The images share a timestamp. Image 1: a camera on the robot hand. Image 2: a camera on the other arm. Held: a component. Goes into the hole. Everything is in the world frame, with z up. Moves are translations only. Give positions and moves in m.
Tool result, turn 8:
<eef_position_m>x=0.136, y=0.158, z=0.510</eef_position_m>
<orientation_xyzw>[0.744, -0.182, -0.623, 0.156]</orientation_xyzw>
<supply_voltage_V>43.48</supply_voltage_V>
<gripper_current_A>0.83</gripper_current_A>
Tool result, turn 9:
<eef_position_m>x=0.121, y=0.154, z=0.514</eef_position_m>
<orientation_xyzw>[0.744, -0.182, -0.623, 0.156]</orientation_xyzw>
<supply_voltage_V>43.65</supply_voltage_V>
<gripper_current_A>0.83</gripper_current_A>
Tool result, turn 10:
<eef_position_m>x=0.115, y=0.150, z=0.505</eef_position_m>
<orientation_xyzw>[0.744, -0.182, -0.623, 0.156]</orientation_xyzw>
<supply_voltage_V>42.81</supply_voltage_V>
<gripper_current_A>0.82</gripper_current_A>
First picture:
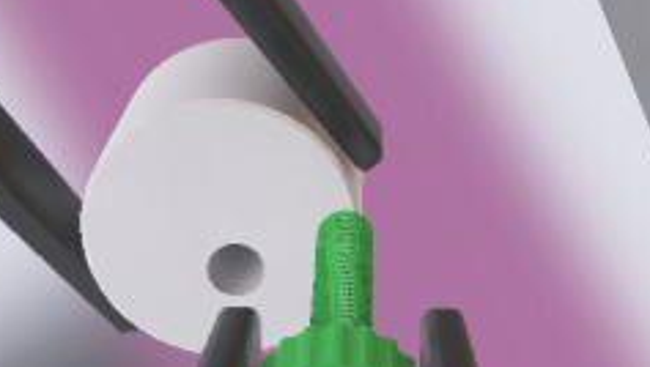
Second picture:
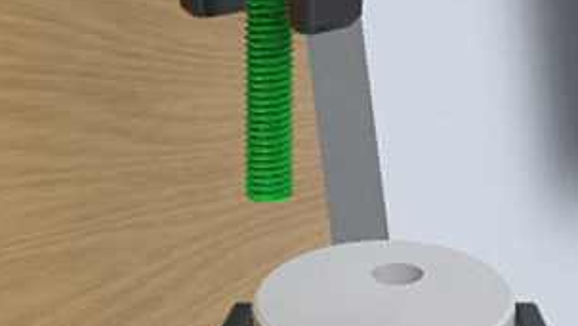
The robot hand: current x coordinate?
0.115 m

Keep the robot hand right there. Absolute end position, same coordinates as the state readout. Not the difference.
x=0.115, y=0.150, z=0.505

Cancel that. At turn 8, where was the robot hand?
x=0.136, y=0.158, z=0.510
